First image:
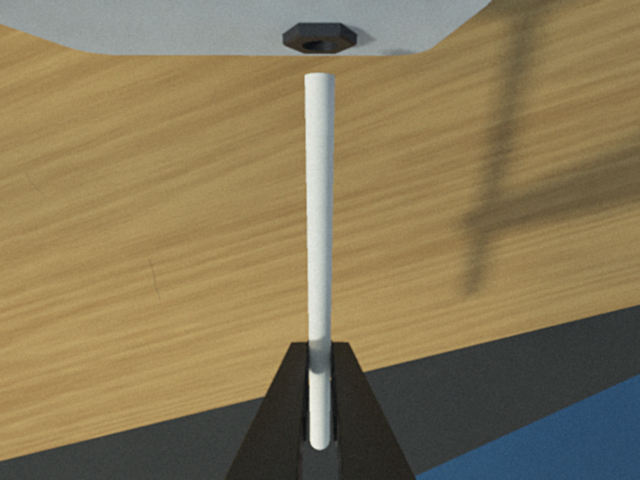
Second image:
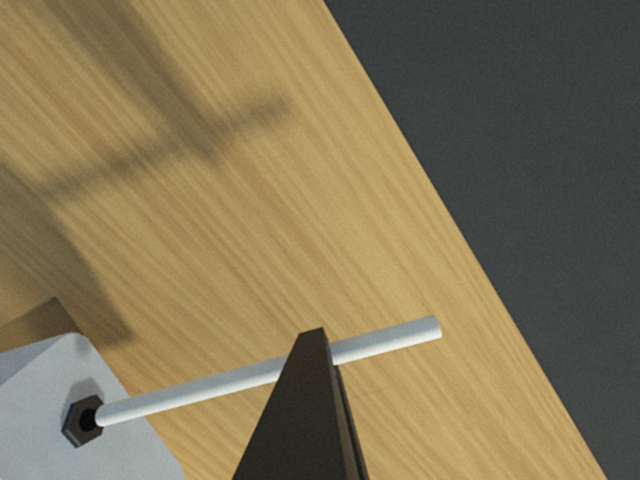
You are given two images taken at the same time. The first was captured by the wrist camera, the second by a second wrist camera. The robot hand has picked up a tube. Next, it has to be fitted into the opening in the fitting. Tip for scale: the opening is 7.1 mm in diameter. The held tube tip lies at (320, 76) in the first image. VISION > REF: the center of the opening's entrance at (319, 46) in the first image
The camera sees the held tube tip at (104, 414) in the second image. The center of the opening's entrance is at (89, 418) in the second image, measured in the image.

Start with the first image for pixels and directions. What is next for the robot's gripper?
It's lined up and straight, so guide it straight in.
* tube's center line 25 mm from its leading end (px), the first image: (320, 197)
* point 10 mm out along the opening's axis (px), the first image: (319, 101)
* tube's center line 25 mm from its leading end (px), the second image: (175, 395)
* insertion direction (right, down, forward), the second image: [-0.95, 0.30, 0.11]
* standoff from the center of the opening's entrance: 5.2 mm
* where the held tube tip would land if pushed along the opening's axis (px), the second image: (89, 418)
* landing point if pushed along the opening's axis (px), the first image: (320, 46)
